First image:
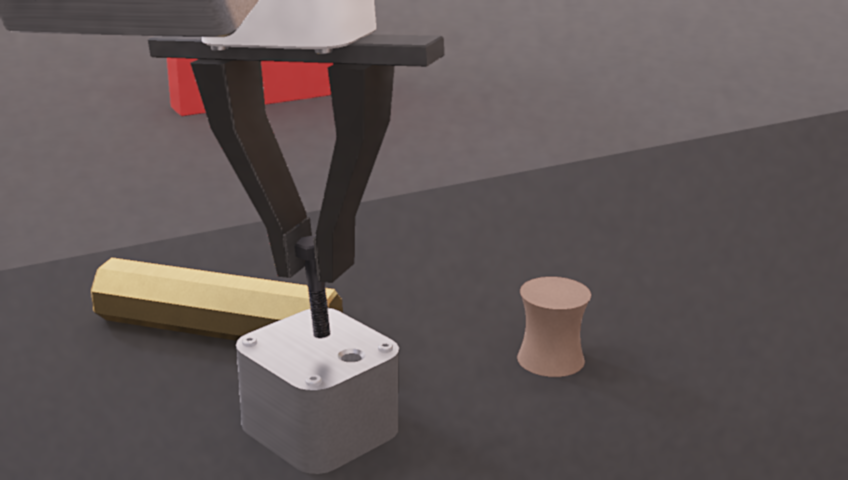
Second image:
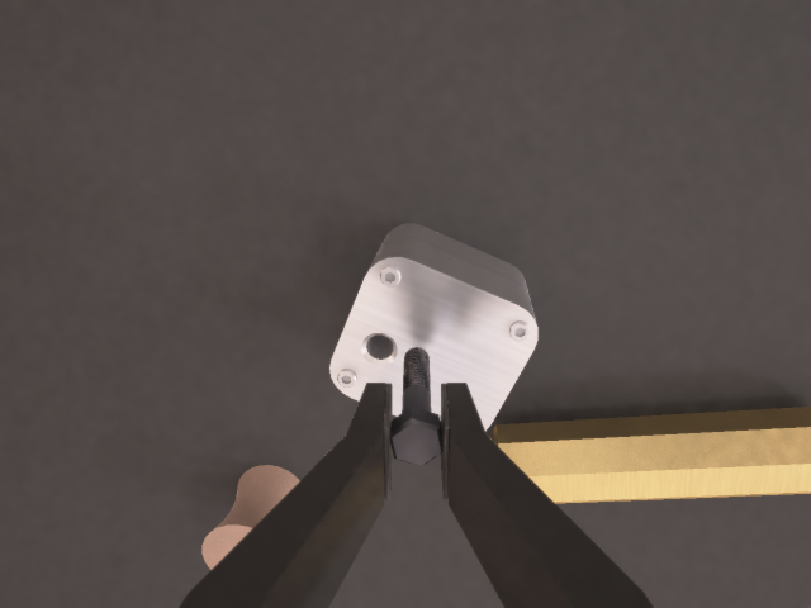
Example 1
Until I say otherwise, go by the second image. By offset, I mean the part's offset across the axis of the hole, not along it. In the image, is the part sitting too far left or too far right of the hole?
Right

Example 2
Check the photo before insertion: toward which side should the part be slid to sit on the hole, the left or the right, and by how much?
The left, 9.2 mm

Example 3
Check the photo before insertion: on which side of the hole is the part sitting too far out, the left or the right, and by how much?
The right, 9.2 mm

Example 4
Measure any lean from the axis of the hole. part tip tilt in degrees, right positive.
-5.0

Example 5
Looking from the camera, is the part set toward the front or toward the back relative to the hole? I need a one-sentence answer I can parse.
It is set toward the front.

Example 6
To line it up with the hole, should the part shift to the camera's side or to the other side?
the other side
